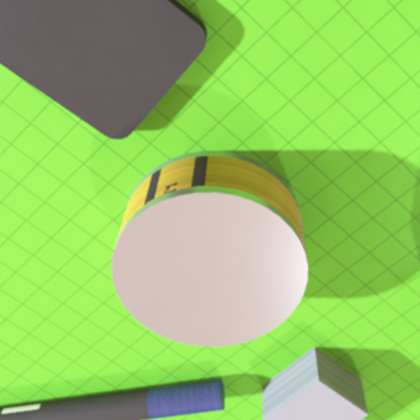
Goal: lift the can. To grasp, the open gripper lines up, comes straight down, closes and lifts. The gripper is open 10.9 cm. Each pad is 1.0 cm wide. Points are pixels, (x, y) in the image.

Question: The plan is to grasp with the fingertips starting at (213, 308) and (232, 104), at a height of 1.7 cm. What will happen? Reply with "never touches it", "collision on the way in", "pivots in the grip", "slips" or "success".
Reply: collision on the way in
